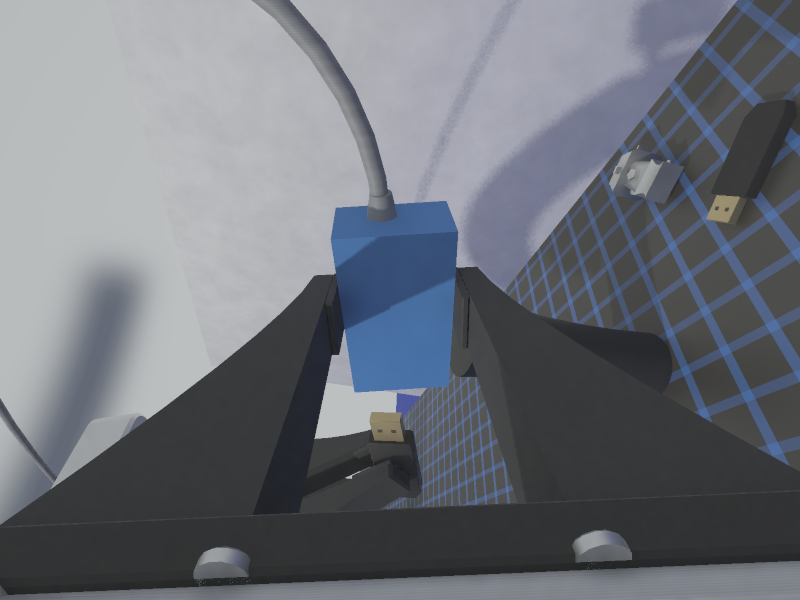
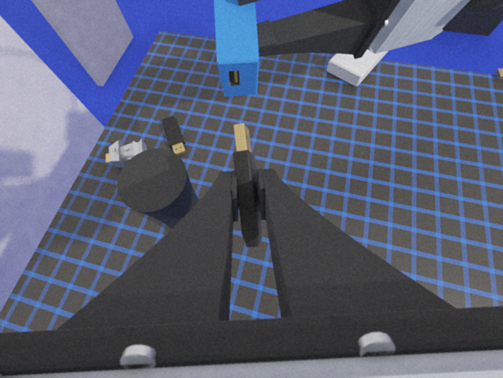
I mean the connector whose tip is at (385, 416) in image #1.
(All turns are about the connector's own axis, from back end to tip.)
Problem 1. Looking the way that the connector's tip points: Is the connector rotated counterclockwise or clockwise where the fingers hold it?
Counterclockwise
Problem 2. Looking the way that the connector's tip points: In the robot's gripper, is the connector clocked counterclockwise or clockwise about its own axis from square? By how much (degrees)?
Counterclockwise, 10°
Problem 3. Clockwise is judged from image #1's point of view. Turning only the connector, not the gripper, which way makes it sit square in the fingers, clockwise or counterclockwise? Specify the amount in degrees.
Counterclockwise, 10°
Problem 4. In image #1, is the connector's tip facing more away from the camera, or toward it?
Toward
